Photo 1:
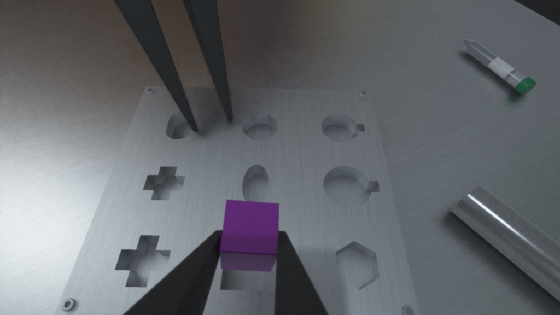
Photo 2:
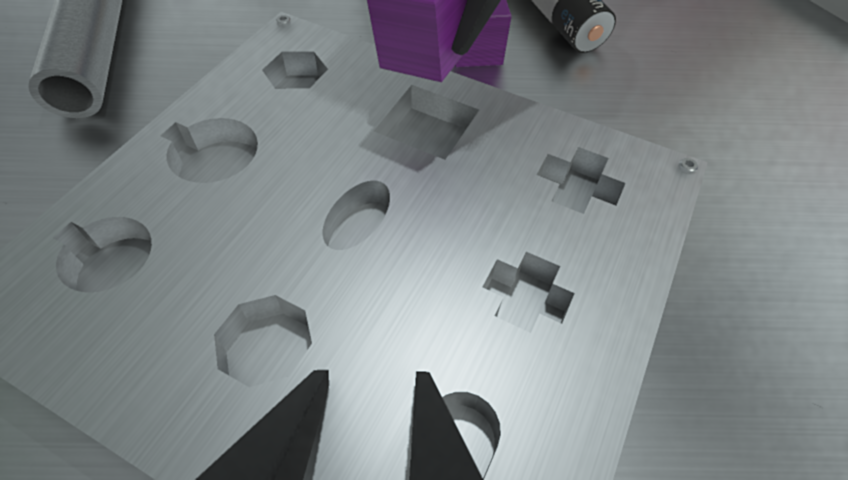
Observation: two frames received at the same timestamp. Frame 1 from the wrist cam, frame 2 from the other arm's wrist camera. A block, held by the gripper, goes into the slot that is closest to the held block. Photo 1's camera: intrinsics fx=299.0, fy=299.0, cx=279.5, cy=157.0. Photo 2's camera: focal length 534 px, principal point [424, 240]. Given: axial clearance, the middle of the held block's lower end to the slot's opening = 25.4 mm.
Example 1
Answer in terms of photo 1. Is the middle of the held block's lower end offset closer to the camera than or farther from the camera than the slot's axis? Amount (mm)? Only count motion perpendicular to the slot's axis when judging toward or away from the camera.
0 mm
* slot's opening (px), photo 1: [249, 262]
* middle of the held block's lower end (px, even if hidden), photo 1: [248, 246]
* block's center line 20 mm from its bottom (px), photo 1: [250, 230]
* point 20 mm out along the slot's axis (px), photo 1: [246, 249]
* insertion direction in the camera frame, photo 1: [0.00, 0.57, 0.82]
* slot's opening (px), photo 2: [427, 120]
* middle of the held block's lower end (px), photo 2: [426, 57]
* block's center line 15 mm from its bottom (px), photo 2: [421, 10]
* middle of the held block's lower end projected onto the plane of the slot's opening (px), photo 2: [424, 118]
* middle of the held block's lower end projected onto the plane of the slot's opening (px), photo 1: [252, 262]
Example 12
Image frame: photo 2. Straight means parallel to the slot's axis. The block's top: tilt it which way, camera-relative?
Toward the camera.
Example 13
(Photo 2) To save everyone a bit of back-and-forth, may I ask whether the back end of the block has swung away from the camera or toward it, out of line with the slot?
Away
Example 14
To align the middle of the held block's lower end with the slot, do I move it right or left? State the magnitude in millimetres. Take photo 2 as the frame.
right, 1 mm
